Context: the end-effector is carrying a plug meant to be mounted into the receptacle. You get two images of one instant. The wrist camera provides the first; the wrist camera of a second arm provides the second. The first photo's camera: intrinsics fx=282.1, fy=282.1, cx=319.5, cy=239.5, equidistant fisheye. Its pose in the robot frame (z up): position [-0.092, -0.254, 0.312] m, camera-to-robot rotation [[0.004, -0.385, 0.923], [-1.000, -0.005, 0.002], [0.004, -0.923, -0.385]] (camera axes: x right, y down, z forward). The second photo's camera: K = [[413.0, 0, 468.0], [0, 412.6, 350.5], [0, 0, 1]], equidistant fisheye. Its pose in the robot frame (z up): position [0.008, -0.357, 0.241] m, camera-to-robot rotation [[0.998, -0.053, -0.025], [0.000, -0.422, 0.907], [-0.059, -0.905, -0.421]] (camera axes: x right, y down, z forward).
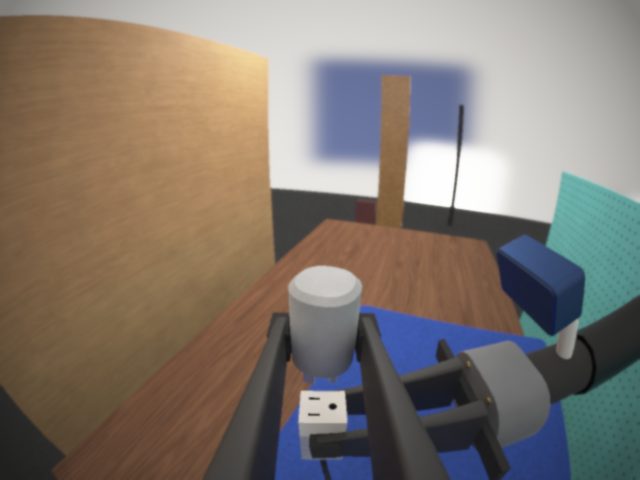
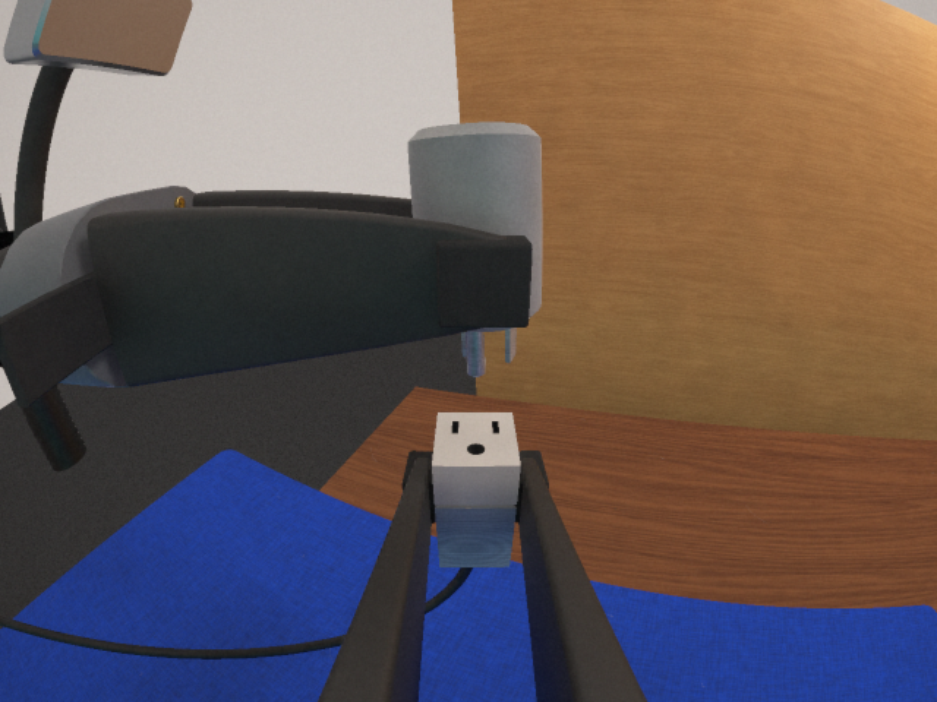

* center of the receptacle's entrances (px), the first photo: x=322, y=406
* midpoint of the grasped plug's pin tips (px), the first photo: x=322, y=377
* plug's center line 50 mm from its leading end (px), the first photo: x=324, y=303
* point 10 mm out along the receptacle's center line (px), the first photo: x=323, y=396
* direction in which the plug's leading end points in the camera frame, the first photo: [-0.02, 0.93, 0.37]
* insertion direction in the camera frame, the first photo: [-0.01, 0.94, 0.33]
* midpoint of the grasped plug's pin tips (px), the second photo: x=483, y=364
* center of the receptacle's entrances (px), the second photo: x=475, y=437
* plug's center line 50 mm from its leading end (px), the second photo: x=476, y=177
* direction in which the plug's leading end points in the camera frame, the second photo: [0.05, 0.90, 0.43]
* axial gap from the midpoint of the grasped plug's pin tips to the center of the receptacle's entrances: 24.7 mm
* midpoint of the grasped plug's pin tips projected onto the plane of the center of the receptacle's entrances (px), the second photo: x=482, y=435
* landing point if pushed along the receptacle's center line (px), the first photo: x=321, y=403
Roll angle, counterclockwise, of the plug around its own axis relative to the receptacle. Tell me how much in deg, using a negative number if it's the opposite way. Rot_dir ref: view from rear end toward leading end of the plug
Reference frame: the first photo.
-21
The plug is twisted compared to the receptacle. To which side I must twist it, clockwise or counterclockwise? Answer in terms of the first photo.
Counterclockwise
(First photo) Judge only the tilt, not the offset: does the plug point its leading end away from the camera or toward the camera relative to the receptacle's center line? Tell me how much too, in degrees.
away, 3 degrees
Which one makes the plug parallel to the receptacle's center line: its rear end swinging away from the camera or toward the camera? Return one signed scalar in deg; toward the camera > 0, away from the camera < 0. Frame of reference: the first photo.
-3
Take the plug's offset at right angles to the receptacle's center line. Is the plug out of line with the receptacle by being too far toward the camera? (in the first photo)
No
